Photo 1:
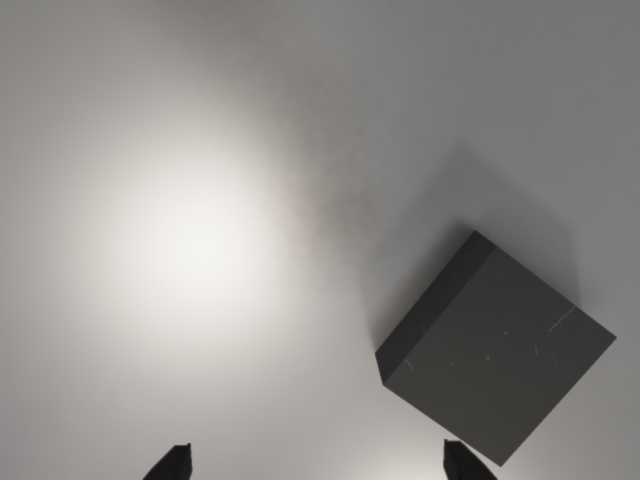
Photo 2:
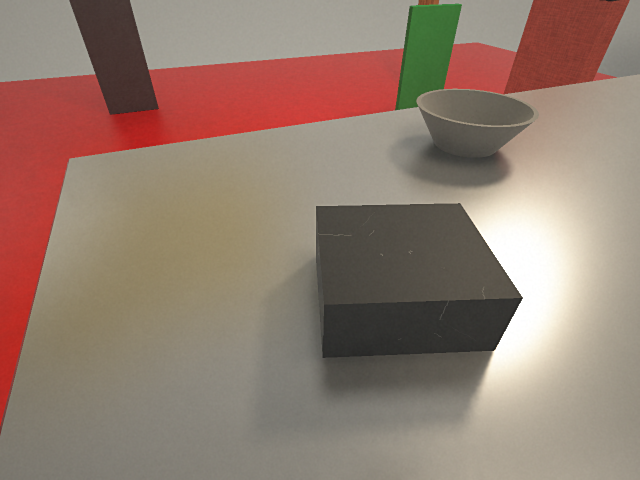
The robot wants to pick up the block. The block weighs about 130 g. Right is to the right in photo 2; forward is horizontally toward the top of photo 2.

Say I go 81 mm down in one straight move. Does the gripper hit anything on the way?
No
